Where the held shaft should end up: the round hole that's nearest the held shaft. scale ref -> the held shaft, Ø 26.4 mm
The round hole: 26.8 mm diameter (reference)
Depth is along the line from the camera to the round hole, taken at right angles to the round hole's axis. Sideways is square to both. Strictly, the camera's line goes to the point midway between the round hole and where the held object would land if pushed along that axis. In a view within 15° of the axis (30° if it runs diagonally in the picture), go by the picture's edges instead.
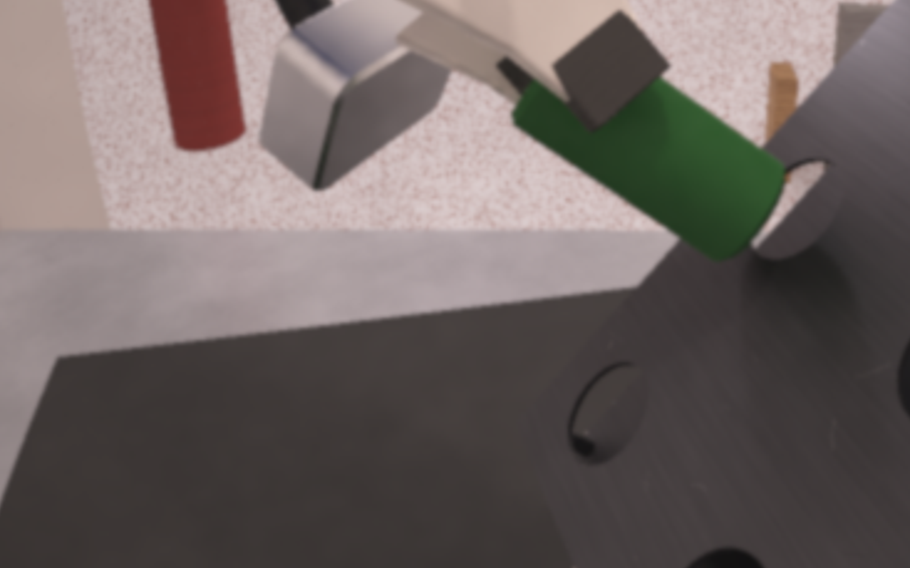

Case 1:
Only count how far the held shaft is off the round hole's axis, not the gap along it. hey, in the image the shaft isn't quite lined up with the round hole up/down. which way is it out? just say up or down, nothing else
down
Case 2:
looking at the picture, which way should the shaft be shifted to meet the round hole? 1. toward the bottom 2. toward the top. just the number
2
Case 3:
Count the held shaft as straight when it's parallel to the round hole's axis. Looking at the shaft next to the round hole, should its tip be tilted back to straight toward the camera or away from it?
Its tip should be tilted back away from the camera.
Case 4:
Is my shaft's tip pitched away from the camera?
No.
